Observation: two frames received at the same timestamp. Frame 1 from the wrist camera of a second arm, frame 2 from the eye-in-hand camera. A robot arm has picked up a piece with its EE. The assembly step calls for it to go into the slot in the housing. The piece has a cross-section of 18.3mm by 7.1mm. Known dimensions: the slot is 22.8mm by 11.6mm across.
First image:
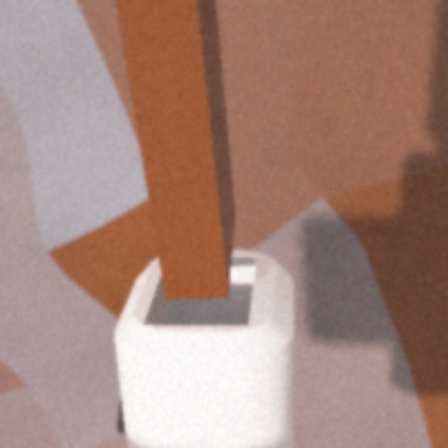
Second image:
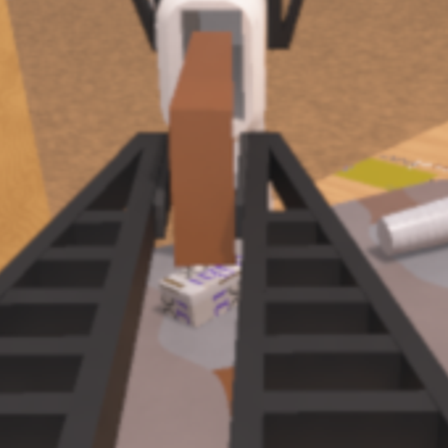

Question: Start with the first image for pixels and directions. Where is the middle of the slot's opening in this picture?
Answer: [204, 288]
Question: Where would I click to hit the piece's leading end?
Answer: [202, 255]
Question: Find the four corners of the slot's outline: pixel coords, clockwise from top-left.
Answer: [167, 257], [256, 258], [248, 326], [142, 325]
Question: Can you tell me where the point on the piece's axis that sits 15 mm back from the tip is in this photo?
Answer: [186, 128]
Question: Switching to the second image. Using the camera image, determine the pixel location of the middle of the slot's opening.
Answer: [213, 67]
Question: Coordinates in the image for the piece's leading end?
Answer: [213, 80]
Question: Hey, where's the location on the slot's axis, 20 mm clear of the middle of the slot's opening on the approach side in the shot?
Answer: [207, 108]
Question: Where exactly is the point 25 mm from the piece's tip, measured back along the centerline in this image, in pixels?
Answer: [211, 103]
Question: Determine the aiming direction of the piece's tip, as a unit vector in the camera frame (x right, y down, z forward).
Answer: [-0.06, -0.27, 0.96]
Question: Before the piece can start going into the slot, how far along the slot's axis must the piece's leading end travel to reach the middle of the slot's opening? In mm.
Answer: 3.6 mm
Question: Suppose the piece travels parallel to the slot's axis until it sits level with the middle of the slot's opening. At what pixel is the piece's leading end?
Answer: [214, 74]
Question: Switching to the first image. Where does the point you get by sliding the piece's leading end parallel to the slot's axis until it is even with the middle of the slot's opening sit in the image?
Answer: [204, 284]
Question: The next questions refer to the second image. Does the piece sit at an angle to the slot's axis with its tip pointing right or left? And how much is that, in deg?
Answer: 0.4° left
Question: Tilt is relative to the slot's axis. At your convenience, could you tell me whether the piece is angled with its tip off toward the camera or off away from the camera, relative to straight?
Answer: Away
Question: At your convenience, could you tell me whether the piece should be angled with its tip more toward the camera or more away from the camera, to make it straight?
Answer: Toward
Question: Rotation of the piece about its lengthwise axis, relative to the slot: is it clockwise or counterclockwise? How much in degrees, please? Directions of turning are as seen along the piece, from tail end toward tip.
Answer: 0.0°
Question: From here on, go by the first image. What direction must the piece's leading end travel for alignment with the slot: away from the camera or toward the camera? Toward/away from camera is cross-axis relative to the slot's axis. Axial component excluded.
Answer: toward
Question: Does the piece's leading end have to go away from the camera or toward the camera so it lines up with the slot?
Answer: toward
